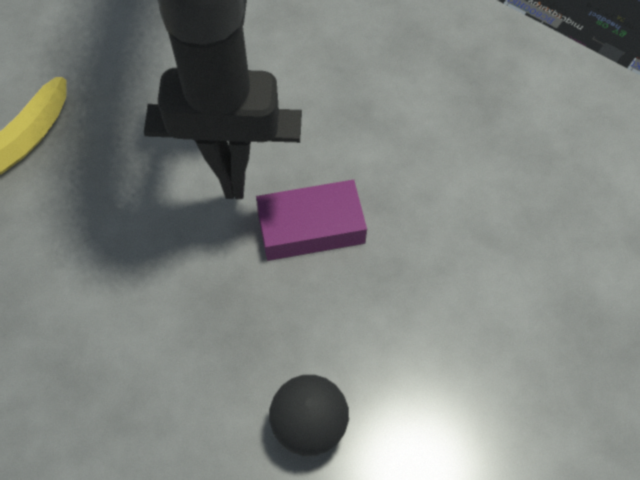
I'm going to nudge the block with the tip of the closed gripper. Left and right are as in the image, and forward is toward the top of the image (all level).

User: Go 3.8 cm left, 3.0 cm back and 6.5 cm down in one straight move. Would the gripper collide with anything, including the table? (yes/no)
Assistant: yes
